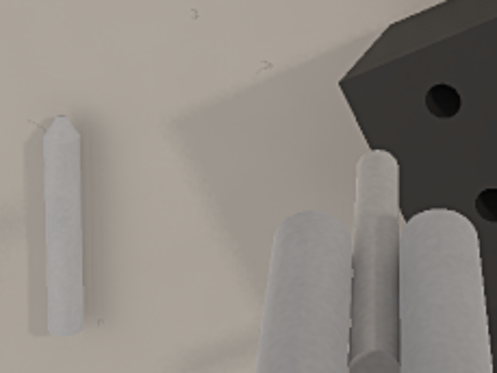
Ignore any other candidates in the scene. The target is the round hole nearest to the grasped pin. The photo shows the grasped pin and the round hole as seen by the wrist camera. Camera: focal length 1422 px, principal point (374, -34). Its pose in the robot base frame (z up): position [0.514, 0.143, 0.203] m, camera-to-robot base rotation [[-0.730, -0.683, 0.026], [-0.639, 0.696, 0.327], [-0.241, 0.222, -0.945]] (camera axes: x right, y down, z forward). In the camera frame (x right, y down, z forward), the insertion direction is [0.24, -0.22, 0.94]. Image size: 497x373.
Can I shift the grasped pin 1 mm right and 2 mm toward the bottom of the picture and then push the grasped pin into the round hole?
Not yet. Swing the grasped pin's back end 13 degrees left and 7 degrees toward the top of the picture, pivoting on its tip. Then make that move, and guide it straight in.
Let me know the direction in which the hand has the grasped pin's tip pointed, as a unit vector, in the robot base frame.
[0.26, 0.06, -0.97]
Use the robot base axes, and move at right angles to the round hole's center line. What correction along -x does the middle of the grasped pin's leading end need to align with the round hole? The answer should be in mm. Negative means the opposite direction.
2
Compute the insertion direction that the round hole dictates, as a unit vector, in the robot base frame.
[0.00, 0.00, -1.00]
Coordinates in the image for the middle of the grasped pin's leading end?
(377, 168)
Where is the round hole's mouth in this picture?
(443, 101)
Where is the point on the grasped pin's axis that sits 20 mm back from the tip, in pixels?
(375, 268)
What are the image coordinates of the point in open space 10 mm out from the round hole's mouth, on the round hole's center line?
(427, 126)
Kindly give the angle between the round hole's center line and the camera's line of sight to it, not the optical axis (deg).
22
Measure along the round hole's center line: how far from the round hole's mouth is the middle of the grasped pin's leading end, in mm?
31 mm
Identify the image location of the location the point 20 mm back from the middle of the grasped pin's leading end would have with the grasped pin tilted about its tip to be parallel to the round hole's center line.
(327, 242)
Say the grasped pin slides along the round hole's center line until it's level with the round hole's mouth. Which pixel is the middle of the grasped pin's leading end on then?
(434, 83)
